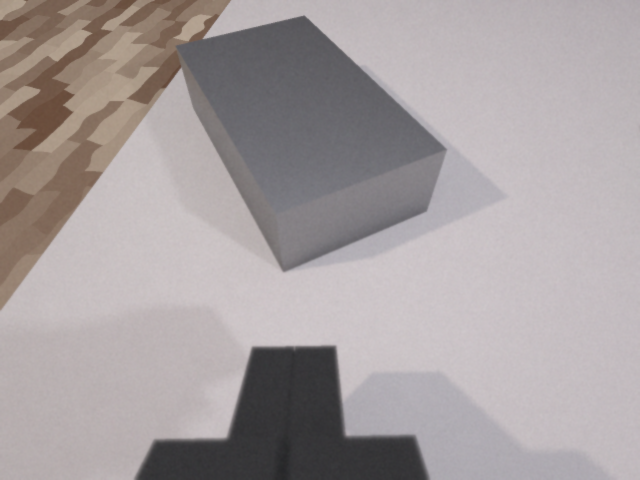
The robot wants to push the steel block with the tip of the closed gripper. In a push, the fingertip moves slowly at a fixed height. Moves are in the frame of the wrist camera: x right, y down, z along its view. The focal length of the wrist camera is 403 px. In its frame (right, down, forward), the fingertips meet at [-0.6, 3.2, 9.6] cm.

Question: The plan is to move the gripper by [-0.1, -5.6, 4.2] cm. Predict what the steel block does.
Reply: It slides along with almost no turn.

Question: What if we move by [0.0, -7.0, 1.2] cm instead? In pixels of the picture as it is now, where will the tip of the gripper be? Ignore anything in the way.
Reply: [297, 96]
